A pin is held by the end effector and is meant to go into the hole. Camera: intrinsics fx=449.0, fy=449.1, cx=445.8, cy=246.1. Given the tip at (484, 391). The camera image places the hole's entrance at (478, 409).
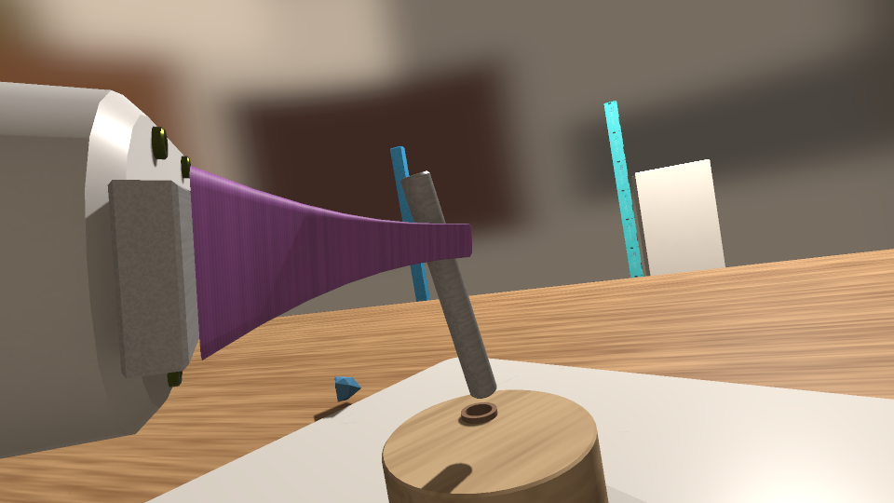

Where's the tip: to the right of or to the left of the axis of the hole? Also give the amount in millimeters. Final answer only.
2 mm right
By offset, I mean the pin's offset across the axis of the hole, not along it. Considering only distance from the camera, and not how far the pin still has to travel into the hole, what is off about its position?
It is too close to the camera
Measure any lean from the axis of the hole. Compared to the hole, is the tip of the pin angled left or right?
Right.
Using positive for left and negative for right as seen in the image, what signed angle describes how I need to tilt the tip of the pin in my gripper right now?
8°
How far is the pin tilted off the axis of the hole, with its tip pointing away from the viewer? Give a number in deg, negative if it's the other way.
9
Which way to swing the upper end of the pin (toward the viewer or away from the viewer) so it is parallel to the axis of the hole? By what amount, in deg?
9° away
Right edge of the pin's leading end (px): (495, 388)
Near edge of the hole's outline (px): (479, 415)
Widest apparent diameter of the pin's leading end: 23 px
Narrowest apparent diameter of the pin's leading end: 12 px
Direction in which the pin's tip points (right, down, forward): [0.30, 0.94, 0.18]
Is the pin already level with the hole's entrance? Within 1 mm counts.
No
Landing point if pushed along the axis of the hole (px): (491, 433)
